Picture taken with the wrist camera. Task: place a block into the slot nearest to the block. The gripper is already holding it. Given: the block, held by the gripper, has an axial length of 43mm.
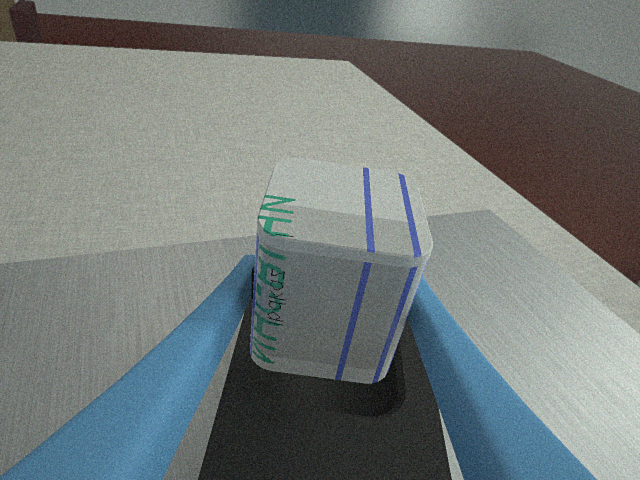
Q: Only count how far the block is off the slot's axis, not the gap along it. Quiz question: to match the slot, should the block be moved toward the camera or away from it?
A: Away from it

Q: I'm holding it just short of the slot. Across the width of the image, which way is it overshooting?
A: To the left.

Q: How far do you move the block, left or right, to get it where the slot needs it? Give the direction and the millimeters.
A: 4.9 mm right

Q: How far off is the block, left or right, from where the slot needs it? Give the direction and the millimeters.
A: 4.9 mm left
